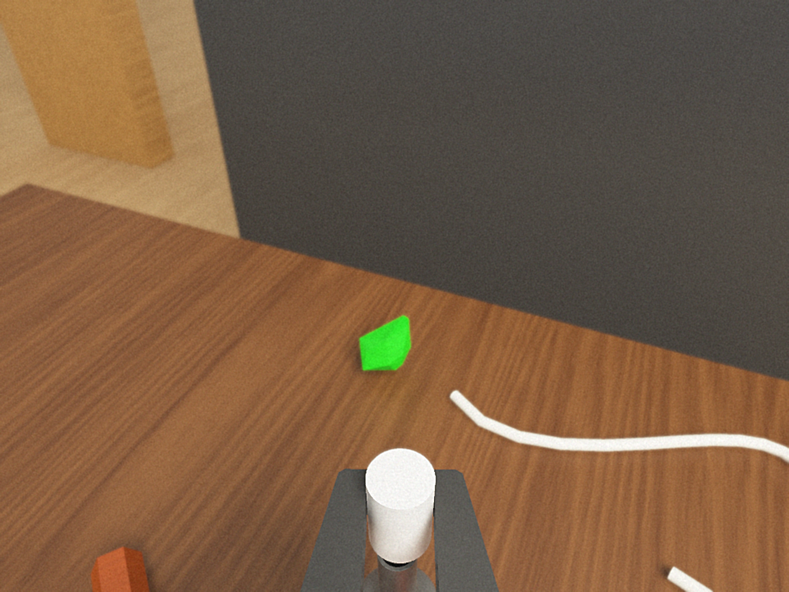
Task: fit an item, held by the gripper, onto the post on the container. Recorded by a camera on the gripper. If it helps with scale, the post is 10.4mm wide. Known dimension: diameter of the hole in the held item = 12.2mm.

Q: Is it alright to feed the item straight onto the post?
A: No. Shift the item 0.0006 m to the left. Then push it straight on.
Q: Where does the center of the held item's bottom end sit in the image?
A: (400, 533)
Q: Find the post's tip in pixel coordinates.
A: (397, 550)
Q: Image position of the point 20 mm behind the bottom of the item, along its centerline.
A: (400, 486)
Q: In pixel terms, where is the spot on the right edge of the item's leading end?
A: (431, 533)
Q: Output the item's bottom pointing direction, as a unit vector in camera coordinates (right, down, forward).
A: [0.00, 0.79, 0.62]
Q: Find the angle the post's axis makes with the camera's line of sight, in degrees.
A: 28 deg
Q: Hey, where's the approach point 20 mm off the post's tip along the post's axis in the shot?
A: (397, 506)
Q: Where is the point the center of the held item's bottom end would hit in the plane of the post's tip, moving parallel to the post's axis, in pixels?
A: (400, 548)
